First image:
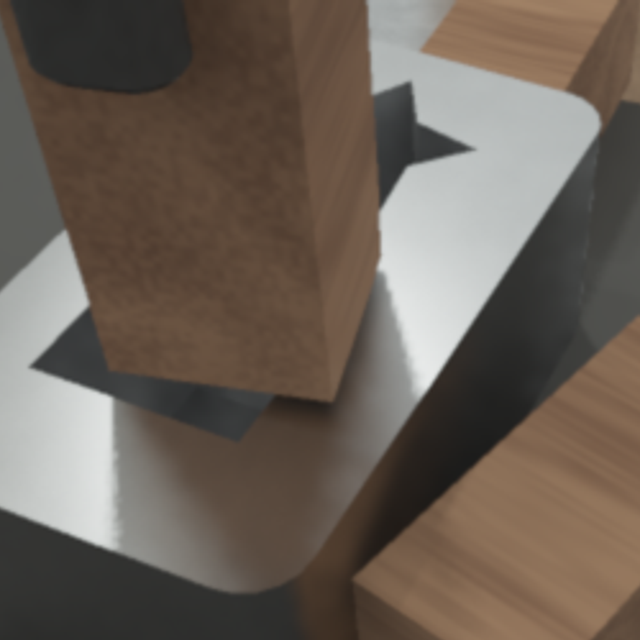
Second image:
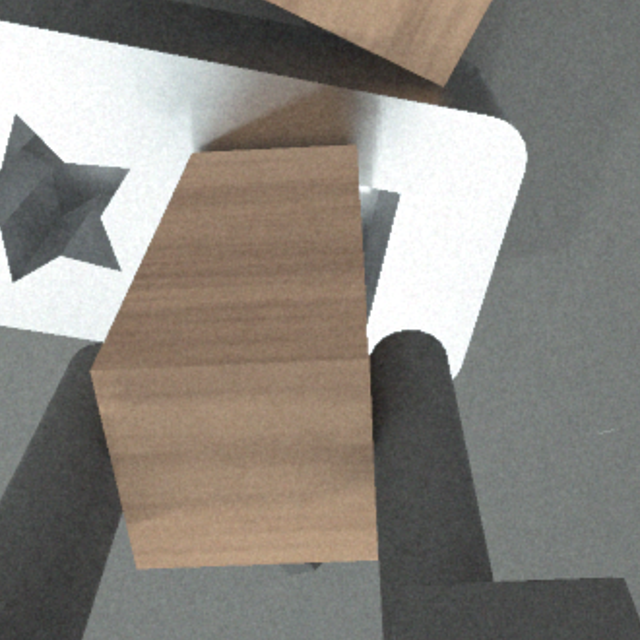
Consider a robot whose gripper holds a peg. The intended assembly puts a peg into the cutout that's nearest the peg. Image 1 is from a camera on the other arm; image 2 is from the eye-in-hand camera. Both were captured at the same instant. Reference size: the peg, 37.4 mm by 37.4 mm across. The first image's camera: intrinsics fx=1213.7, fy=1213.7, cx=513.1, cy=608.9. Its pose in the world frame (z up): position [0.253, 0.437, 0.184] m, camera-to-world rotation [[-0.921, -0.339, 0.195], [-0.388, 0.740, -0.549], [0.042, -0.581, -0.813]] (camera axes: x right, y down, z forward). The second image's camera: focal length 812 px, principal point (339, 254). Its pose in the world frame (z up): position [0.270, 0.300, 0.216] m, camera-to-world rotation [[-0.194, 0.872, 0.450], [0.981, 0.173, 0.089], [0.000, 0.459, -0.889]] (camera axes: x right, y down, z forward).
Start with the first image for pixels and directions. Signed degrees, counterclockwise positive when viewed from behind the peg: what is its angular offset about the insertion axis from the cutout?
+14.2

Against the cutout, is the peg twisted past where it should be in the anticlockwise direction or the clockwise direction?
anticlockwise

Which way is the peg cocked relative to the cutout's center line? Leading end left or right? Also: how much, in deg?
0.0 degrees

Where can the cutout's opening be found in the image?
(196, 329)

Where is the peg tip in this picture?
(252, 310)

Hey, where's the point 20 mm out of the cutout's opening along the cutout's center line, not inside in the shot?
(174, 232)

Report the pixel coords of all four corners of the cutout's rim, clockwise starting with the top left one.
(159, 230), (353, 293), (238, 442), (27, 367)

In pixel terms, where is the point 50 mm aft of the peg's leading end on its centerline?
(204, 29)

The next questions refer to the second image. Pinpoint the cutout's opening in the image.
(302, 252)

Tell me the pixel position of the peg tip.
(281, 223)

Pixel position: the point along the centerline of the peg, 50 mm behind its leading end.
(263, 341)

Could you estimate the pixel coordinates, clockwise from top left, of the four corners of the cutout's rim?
(232, 161), (401, 193), (365, 334), (210, 308)

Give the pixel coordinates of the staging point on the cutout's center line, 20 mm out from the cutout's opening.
(298, 294)

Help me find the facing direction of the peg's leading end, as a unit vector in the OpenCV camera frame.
[0.00, -0.46, 0.89]

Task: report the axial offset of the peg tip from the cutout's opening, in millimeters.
1.9 mm

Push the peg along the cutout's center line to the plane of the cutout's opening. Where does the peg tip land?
(281, 220)

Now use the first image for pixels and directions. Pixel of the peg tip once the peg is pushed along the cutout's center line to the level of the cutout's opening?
(253, 319)

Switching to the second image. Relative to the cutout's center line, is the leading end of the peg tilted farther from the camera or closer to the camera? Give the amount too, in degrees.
0.0 degrees

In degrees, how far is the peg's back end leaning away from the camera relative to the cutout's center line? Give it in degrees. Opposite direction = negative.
0.0

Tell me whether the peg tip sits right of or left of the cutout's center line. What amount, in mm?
Left, 5.9 mm

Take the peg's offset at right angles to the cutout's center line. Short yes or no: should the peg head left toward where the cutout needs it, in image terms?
No
